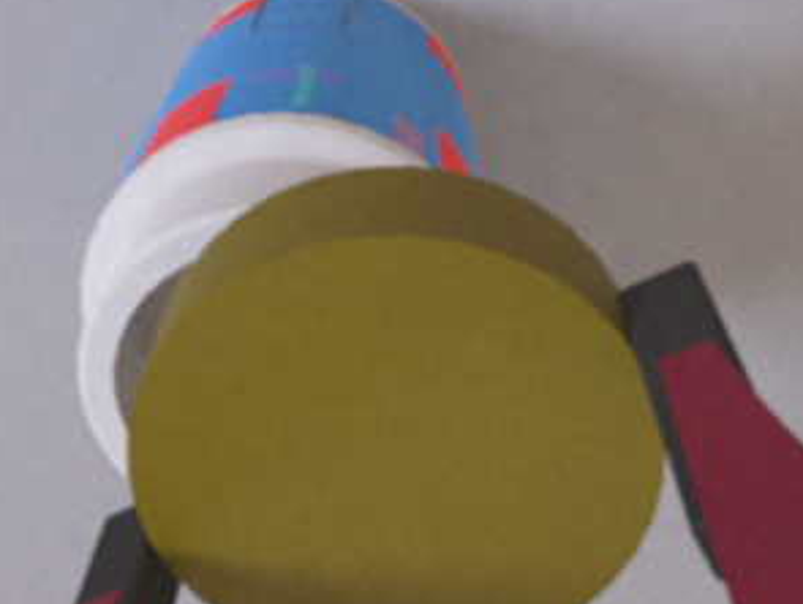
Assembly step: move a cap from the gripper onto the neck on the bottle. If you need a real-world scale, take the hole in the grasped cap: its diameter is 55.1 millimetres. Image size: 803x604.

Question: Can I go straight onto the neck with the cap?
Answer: Not yet. Move the cap 15.4 mm left and 10.6 mm farther from the camera. Then slide it straight on.

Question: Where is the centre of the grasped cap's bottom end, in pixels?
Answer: [398, 384]

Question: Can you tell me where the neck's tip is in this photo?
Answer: [278, 391]

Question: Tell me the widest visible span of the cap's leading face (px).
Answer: 477 px

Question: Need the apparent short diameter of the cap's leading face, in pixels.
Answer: 399 px

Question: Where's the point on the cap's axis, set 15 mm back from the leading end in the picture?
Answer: [396, 459]

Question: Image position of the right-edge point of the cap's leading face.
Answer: [633, 404]

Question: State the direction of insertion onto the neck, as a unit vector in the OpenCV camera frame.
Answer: [-0.02, -0.46, 0.89]

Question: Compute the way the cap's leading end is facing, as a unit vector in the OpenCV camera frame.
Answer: [0.00, -0.47, 0.88]

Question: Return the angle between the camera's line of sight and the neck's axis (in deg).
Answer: 34°

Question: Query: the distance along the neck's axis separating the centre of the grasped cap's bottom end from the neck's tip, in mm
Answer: 12.2 mm

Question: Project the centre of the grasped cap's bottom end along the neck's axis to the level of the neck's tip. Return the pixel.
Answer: [398, 333]
